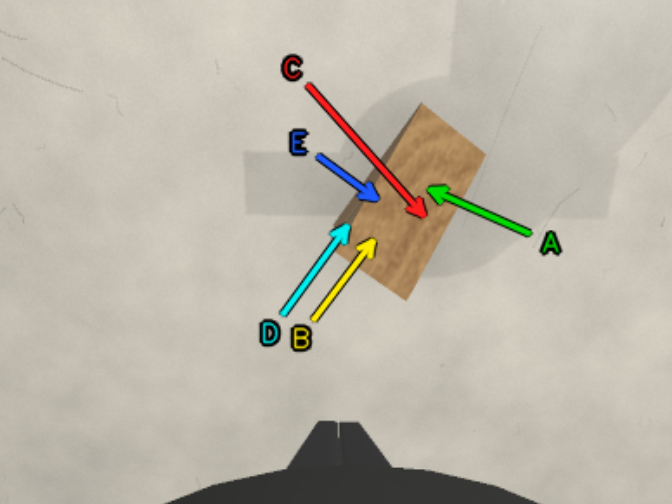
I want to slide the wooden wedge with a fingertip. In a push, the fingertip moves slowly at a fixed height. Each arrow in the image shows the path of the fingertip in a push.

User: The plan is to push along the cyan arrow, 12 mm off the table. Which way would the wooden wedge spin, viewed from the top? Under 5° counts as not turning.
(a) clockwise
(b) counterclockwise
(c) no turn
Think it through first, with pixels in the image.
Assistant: The push goes from [283, 313] to [346, 227].
In the image, it goes mostly up.
The center of mass is at [398, 214].
The push's line passes left of the center of mass.
Pushing up, left of the center of mass, turns it clockwise.
Answer: a
